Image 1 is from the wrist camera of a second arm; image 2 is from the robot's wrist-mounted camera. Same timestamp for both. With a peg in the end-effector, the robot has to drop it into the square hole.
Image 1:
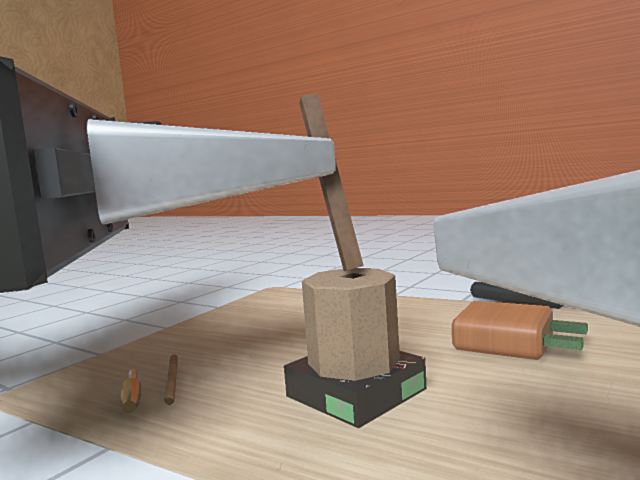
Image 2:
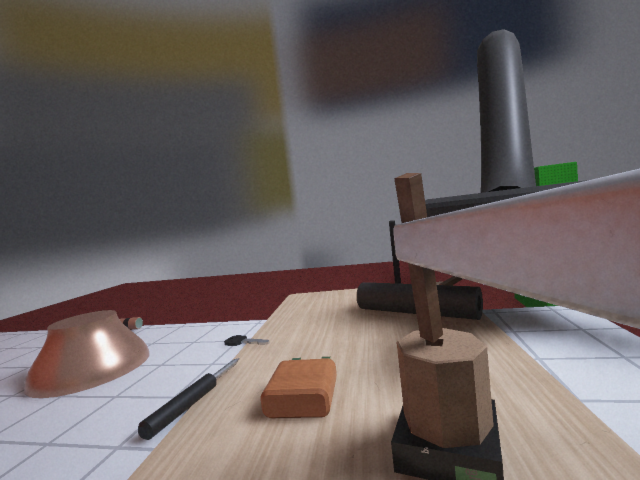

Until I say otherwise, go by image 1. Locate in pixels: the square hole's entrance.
(353, 275)
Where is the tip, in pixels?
(353, 268)
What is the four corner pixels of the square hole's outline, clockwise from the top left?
(339, 276), (352, 272), (367, 274), (353, 278)
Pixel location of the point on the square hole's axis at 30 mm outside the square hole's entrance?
(348, 203)
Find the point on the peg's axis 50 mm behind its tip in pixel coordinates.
(322, 152)
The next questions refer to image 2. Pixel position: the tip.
(431, 336)
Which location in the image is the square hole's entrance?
(433, 342)
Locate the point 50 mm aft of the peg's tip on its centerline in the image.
(416, 234)
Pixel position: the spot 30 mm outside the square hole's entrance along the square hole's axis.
(427, 277)
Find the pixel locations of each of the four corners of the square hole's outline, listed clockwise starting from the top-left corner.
(425, 338), (443, 339), (442, 346), (423, 345)
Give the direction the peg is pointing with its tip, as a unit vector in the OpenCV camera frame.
[0.23, 0.92, 0.33]
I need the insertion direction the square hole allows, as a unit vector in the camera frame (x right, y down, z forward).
[0.12, 0.99, 0.08]
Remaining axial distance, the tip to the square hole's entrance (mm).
2.8 mm
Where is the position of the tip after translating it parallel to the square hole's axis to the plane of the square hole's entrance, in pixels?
(432, 342)
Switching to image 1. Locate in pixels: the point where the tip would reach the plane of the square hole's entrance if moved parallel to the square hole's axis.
(354, 275)
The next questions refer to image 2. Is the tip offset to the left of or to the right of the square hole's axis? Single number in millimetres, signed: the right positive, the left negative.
-0.6
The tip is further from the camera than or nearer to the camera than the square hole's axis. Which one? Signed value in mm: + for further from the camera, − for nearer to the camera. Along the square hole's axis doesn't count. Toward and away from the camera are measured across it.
0.1
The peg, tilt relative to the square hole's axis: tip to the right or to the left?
Right
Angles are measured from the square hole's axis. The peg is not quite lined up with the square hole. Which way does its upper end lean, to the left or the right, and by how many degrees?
To the left, 2°
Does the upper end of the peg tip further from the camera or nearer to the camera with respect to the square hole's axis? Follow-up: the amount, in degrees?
Nearer, 16°
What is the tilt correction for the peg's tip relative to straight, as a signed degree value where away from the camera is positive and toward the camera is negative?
-16°
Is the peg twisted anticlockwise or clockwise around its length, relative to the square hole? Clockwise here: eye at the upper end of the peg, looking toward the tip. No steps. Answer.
Clockwise
